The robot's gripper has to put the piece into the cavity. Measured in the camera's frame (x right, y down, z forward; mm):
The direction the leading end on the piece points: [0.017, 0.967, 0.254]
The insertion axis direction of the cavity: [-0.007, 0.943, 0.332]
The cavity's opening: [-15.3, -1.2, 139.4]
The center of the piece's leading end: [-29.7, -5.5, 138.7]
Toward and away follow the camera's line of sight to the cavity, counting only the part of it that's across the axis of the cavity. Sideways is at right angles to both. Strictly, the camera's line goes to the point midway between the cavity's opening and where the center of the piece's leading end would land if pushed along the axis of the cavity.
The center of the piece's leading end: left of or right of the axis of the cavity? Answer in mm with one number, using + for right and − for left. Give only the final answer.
-14.1
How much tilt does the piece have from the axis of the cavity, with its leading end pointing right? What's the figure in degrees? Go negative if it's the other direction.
0.6
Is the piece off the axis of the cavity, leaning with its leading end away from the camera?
no
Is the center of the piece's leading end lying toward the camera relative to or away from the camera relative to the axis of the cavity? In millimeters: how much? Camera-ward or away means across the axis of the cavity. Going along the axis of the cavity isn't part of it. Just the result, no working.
away, 3.2 mm
